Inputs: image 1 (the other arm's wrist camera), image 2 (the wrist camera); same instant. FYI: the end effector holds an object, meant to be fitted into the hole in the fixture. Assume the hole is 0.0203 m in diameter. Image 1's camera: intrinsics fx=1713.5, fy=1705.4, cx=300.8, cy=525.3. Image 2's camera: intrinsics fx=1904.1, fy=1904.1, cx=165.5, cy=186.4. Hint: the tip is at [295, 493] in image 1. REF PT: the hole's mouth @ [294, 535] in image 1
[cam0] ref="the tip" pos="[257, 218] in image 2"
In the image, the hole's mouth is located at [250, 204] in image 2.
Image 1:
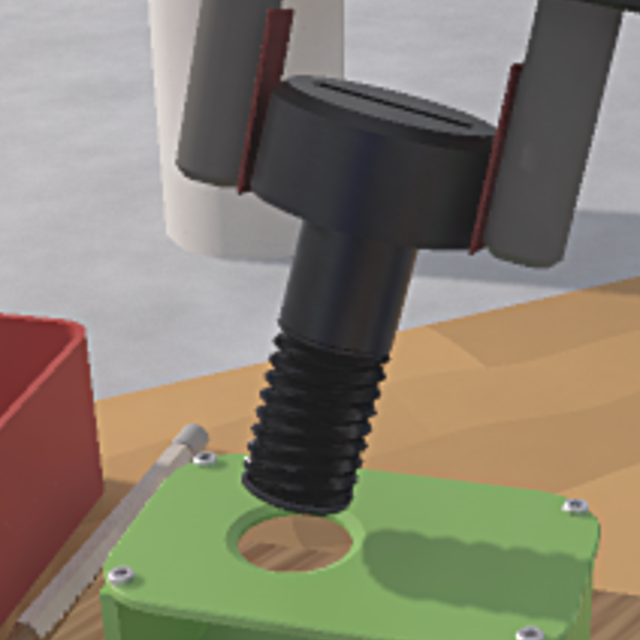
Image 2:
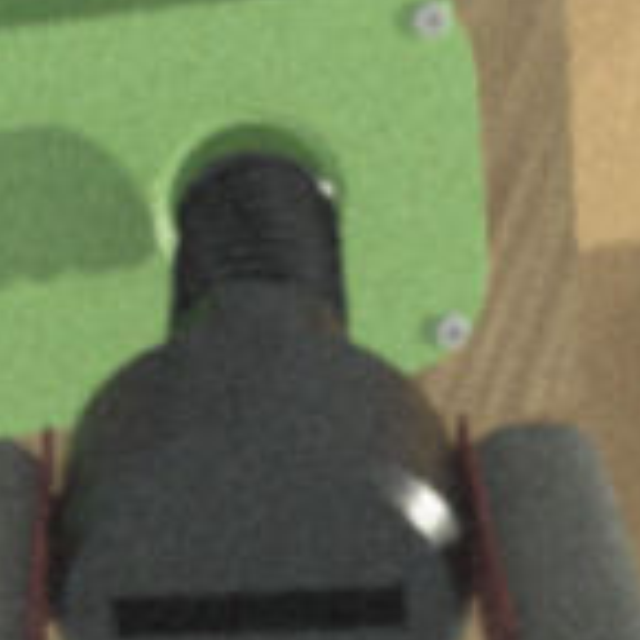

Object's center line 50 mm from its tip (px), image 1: [366, 210]
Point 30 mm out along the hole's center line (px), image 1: [287, 382]
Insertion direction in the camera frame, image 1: [0.04, 0.85, 0.53]
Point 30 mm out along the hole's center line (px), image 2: [302, 280]
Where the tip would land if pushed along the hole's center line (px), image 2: [242, 196]
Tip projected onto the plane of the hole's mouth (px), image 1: [297, 539]
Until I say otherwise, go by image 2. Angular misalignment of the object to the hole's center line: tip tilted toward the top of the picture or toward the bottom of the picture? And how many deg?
Up, 15°
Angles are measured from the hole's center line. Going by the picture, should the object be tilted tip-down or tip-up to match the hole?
tip-down
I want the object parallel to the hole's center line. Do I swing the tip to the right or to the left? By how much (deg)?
Left, 10°
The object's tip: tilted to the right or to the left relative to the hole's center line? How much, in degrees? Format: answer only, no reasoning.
Right, 10°
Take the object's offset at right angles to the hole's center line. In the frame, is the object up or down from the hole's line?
It's up from the line in the frame.
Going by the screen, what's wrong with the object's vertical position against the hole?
It's high
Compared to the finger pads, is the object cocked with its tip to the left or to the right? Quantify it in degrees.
Right, 3°
